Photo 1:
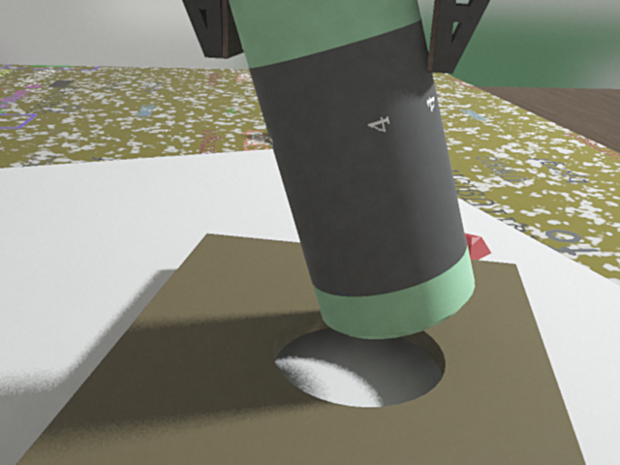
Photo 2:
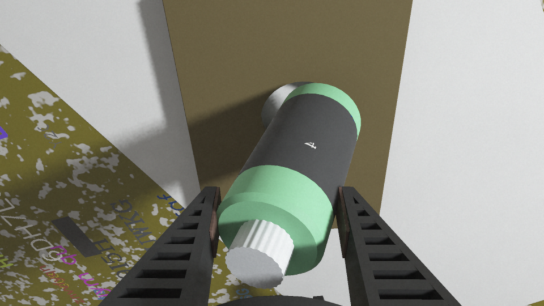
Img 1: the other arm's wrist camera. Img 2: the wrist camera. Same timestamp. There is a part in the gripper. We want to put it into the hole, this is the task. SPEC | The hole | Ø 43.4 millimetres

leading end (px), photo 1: [397, 301]
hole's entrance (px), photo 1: [358, 352]
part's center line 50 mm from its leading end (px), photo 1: [350, 111]
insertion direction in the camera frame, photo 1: [-0.04, 0.92, 0.38]
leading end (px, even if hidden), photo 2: [320, 117]
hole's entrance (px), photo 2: [302, 118]
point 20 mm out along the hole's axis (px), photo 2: [304, 140]
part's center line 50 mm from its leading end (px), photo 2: [292, 181]
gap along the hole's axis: 12 mm
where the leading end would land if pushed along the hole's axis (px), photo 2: [318, 105]
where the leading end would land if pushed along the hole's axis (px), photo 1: [393, 340]
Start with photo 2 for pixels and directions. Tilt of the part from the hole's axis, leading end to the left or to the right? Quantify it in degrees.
right, 18 degrees
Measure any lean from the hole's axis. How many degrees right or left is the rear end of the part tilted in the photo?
18° left.
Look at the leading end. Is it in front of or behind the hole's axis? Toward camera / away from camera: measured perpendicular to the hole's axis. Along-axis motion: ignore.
in front
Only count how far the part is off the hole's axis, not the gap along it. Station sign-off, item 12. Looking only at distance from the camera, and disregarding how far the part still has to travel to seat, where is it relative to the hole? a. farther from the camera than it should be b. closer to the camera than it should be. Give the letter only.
b
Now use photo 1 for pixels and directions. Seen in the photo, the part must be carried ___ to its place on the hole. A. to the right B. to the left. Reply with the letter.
B
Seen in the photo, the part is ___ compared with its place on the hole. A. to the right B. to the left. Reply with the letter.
A
